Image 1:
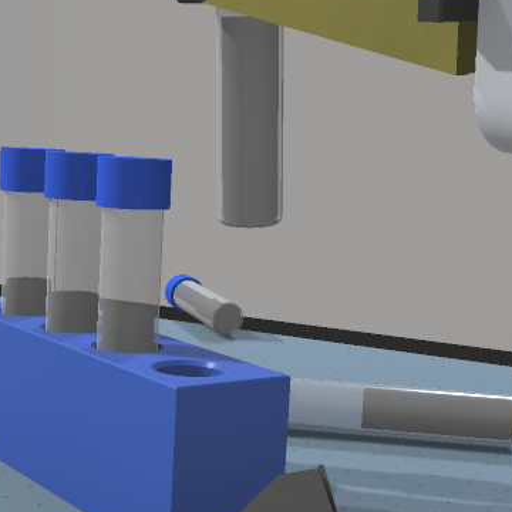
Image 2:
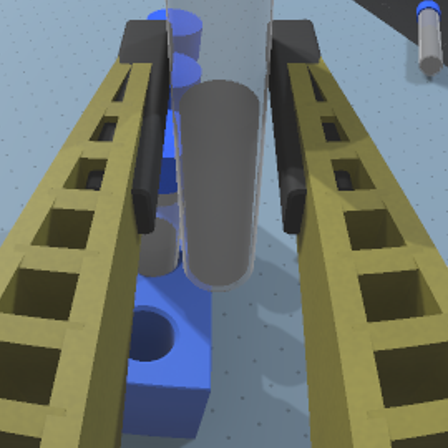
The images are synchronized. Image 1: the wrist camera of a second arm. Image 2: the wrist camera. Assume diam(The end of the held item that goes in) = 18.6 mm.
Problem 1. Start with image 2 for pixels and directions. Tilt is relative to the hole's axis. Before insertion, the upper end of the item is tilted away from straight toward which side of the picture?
Left

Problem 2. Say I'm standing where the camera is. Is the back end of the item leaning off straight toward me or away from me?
Toward
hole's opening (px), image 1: [190, 368]
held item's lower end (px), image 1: [250, 221]
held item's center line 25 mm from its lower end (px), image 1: [250, 134]
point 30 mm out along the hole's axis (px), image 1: [195, 262]
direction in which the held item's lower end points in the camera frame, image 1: [0.01, 0.97, 0.25]
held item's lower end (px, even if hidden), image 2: [218, 264]
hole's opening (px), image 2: [144, 333]
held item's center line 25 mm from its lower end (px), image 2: [218, 207]
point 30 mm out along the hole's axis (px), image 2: [148, 282]
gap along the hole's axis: 0.0412 m
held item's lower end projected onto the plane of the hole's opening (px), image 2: [201, 338]
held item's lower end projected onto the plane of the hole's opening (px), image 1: [242, 363]

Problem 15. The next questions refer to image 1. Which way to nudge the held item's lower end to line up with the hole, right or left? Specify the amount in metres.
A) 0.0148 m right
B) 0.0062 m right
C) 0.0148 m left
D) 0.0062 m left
C

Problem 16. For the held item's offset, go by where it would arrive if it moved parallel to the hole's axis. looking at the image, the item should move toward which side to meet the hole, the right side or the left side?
the left side
